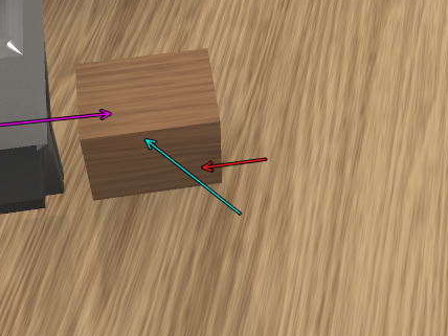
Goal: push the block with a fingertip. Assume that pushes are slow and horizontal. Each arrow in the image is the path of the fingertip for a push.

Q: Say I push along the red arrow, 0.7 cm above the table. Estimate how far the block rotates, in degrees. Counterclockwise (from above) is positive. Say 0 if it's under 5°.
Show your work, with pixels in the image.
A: The push goes from [265, 159] to [203, 167].
In the image, it goes mostly left.
The center of mass is at [150, 124]. Projected to the push's height, it's at [152, 143].
The push's line passes below the center of mass.
Pushing left, below the center of mass, turns it clockwise.
Answer: -8
